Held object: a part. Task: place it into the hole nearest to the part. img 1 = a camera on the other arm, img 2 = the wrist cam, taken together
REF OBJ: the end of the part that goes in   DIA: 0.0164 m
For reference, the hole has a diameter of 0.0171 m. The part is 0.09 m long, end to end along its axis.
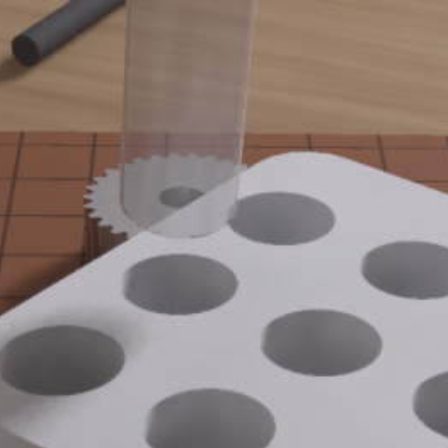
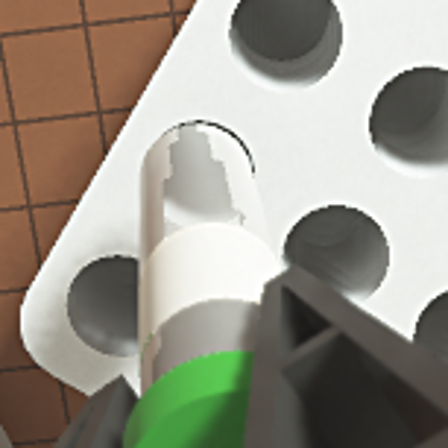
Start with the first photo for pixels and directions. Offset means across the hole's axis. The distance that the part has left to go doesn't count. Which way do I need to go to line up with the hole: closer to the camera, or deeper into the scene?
Closer to the camera.

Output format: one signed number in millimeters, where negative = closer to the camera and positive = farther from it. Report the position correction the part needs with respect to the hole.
-2.0

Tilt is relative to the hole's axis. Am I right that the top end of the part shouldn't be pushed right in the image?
Yes

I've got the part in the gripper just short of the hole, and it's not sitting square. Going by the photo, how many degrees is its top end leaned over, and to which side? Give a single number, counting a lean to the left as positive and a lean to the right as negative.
-4°

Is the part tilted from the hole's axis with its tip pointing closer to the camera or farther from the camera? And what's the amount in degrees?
6° farther

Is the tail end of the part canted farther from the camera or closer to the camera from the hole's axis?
closer
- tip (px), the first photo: (178, 208)
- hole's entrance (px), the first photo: (178, 283)
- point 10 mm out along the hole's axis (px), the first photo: (177, 222)
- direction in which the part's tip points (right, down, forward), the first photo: [-0.15, 0.73, 0.67]
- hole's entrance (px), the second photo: (199, 175)
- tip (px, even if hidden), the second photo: (195, 177)
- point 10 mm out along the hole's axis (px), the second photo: (196, 189)
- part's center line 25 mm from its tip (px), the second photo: (203, 234)
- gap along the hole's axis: 11.2 mm
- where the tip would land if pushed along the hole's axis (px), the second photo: (198, 162)
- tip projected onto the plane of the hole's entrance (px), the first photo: (179, 276)
